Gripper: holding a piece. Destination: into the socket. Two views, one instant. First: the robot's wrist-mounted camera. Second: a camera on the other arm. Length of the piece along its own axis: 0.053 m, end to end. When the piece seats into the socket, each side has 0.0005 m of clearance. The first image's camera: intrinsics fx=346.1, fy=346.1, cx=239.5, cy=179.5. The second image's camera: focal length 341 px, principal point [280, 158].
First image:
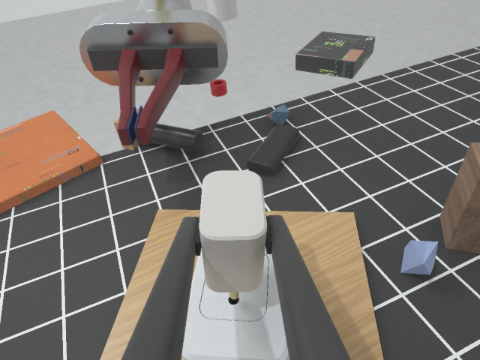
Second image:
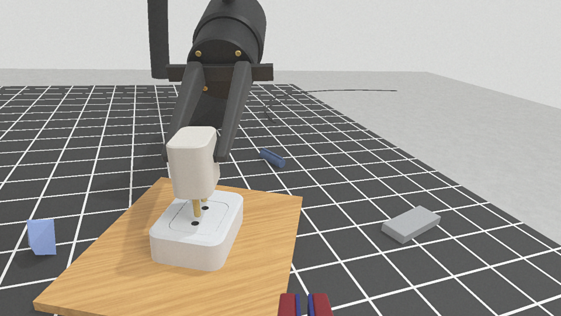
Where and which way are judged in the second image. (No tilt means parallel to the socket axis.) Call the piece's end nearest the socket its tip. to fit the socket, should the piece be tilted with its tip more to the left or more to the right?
left
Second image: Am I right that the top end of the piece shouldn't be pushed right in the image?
No
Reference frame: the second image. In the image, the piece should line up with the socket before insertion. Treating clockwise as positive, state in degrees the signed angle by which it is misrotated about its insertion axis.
-7°
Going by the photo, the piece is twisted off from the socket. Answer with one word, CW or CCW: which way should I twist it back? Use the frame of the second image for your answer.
CW
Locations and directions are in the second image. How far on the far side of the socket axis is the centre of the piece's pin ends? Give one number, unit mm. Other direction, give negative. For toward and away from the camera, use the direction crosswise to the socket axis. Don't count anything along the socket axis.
1
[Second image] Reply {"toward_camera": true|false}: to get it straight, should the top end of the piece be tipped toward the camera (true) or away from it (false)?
{"toward_camera": true}
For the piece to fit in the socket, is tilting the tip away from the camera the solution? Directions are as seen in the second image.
Yes
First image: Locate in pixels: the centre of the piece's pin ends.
[233, 277]
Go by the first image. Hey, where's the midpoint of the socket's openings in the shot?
[235, 282]
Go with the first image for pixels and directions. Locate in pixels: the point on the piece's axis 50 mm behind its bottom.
[232, 205]
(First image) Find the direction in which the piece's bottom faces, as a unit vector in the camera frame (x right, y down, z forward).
[0.00, 0.75, 0.66]
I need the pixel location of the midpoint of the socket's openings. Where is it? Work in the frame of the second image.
[200, 215]
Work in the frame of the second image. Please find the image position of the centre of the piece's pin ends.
[201, 208]
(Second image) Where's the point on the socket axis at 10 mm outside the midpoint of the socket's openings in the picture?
[199, 202]
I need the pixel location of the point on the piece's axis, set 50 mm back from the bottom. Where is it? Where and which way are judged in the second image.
[192, 139]
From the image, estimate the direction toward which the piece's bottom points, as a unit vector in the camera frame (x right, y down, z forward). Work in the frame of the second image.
[0.01, 0.92, 0.40]
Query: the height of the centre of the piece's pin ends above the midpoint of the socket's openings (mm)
5 mm
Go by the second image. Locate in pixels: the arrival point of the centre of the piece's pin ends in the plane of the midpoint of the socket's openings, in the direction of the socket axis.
[201, 214]
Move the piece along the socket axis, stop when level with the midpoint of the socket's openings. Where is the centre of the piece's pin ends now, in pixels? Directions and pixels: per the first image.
[234, 283]
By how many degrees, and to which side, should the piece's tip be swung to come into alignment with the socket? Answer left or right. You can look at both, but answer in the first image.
5 degrees, right
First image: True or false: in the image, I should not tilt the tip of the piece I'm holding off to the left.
True
